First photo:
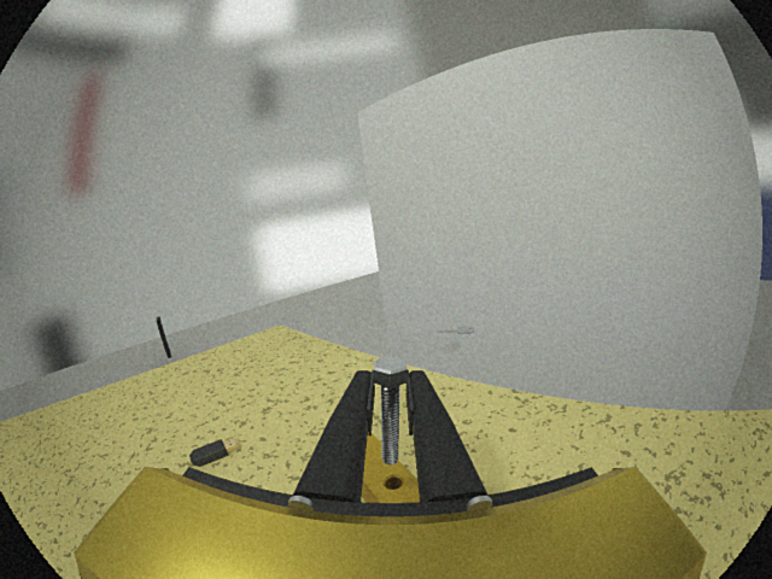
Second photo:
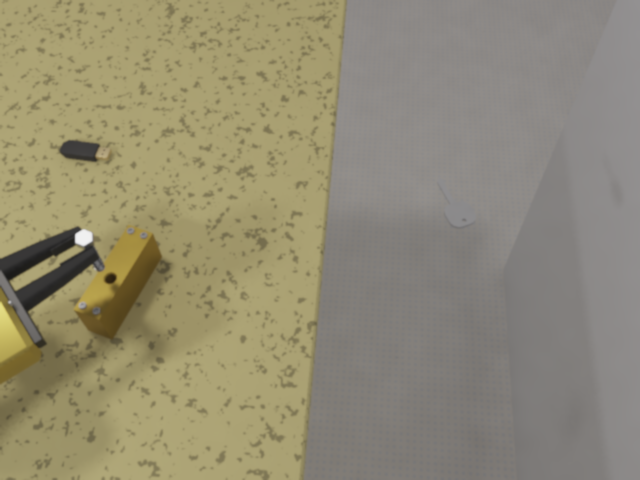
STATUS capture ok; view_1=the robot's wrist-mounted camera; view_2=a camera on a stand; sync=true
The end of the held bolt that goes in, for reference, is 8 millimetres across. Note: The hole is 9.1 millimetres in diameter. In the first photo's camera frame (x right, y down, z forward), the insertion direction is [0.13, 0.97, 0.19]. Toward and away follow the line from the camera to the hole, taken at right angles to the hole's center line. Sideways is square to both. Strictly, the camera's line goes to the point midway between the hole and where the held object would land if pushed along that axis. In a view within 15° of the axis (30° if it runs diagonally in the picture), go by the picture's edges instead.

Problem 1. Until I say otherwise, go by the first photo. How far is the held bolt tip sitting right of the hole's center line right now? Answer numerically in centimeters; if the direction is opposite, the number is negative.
0.08
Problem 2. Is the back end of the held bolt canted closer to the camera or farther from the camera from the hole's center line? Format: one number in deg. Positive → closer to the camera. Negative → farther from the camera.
1
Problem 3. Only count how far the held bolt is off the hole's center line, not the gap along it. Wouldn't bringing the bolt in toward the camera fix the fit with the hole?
No
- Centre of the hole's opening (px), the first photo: [393, 482]
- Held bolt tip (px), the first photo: [390, 459]
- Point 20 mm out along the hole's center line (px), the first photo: [388, 458]
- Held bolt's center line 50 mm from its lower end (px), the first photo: [390, 373]
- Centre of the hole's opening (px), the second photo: [110, 278]
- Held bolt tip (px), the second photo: [100, 267]
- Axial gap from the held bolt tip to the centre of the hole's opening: 2.24 cm
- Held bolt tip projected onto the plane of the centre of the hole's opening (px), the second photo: [107, 281]
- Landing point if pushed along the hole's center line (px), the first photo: [395, 485]
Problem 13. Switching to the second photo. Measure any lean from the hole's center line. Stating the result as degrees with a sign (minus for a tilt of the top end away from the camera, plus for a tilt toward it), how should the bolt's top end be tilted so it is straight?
-7°
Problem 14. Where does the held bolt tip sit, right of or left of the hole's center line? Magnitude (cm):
Left, 0.28 cm
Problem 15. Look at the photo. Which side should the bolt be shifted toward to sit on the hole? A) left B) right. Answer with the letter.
B
